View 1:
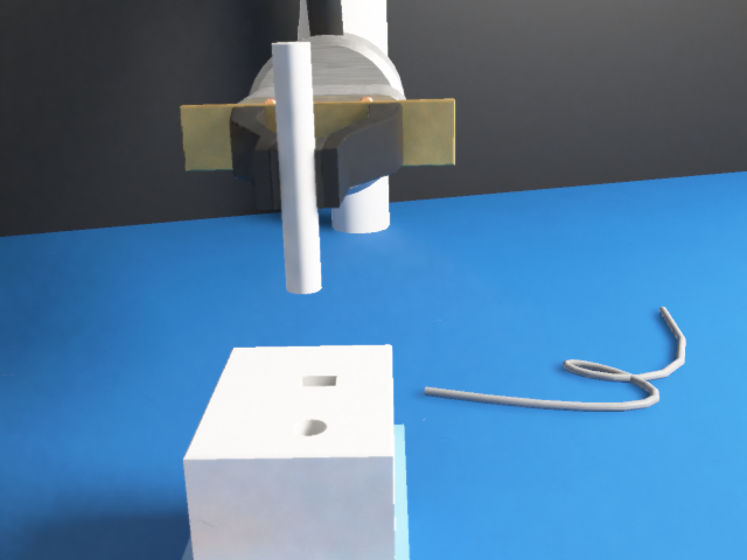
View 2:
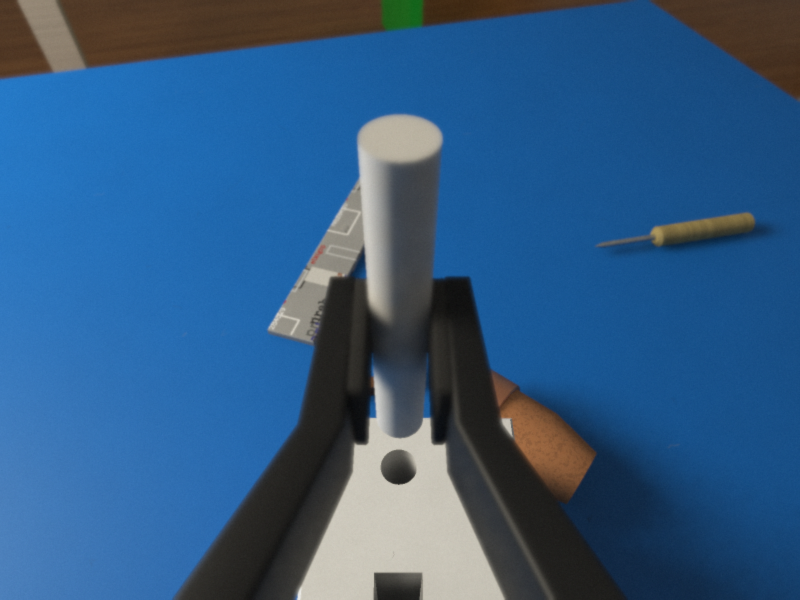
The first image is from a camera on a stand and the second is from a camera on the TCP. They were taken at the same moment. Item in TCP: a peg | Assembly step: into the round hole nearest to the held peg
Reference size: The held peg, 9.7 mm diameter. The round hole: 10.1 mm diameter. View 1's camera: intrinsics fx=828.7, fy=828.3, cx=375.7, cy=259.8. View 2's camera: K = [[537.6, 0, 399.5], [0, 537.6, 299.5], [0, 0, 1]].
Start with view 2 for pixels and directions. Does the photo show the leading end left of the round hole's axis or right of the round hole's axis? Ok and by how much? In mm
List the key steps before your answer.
Leading end at (400, 416), round hole at (398, 466)
Gap along the axis ≈ 40.0 mm
Pushed straight in, it lands at (400, 489)
Its miss has a component of 1.0 px right
Scale that way ≈ 3.71 px/mm
Offset = 1.0 / 3.71 = 0.3 mm
=> Right, 0.3 mm
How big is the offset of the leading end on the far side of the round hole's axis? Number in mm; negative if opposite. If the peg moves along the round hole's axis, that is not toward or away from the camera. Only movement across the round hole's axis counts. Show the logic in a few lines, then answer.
View 2: leading end at (400, 416), round hole at (398, 466)
View 1: leading end at (303, 288), round hole at (309, 427)
Let g be the gap along the axis, d the offset away from view 2's camera, and s the offset to the right in view 2
s ≈ 0.3 mm
In view 2 it looks 10.0 mm out along the axis: 0.4 g + 0.92 d = 10.0
In view 1 it looks 38.2 mm out along the axis: 0.88 g - 0.47 d + 0.05 s = 38.2
Solving: g = 39.9 mm, d = -6.5 mm
=> -6.5
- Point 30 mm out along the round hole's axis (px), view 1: (304, 329)
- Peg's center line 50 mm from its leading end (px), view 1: (294, 107)
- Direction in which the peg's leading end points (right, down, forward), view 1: [0.02, 0.96, 0.29]
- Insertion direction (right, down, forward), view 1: [0.02, 0.96, 0.29]
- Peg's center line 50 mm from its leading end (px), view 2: (400, 241)
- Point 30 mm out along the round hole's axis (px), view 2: (398, 412)
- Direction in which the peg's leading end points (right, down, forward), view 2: [0.00, 0.65, 0.76]
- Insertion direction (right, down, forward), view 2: [0.00, 0.65, 0.76]
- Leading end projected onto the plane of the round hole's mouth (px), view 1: (310, 416)
